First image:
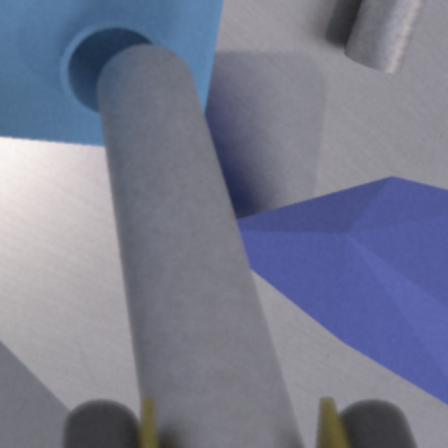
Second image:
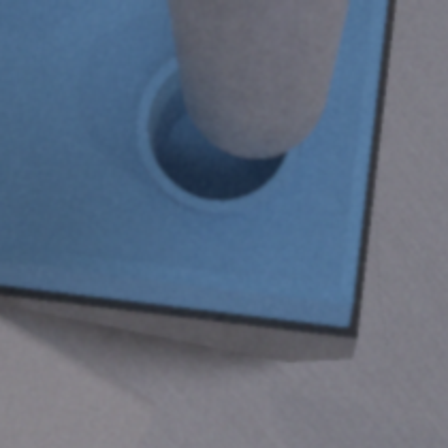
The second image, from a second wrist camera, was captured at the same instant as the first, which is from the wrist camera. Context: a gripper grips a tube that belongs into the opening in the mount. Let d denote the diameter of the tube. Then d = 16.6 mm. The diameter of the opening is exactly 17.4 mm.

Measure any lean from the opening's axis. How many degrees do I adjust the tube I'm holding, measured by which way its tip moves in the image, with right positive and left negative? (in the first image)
2°
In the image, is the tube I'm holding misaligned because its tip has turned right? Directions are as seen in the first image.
No
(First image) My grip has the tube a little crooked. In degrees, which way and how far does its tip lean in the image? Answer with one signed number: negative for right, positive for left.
2°
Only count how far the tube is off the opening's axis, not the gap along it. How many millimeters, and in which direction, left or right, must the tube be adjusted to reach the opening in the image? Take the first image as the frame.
4.9 mm, left
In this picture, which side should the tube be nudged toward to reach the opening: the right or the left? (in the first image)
It should be nudged toward the left.
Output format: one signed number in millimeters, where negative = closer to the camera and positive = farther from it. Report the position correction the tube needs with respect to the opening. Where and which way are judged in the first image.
1.5
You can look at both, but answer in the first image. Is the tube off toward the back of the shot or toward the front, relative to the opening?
Toward the front
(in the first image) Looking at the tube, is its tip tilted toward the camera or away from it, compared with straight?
toward
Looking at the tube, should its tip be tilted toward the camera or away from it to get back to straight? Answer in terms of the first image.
away
